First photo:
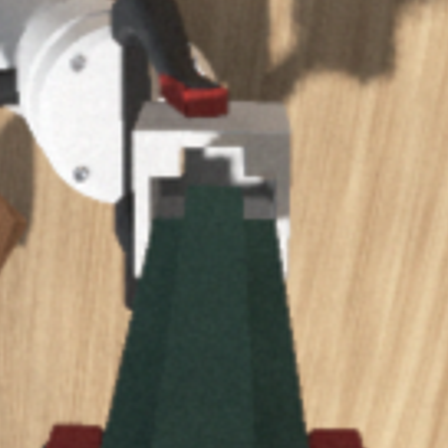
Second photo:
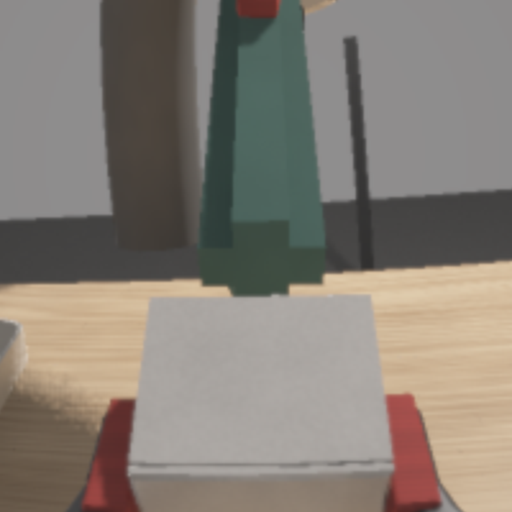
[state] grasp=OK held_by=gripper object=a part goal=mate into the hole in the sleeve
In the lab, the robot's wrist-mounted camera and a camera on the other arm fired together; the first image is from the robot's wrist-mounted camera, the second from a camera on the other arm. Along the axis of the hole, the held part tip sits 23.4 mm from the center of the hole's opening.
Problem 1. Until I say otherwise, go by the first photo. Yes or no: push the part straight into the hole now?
Yes. It's lined up and straight, so slide it straight in.
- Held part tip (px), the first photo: x=214, y=243
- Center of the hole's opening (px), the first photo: x=212, y=207
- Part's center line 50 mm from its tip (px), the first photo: x=209, y=357
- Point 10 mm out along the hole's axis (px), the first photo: x=211, y=221
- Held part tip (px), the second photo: x=262, y=267
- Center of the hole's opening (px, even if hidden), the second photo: x=262, y=362
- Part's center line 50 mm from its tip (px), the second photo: x=261, y=119
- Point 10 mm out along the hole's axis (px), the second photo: x=261, y=318
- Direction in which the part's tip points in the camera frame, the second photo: [0.00, 0.60, -0.80]
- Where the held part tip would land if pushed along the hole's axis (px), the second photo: x=262, y=365
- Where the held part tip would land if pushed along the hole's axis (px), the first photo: x=215, y=207
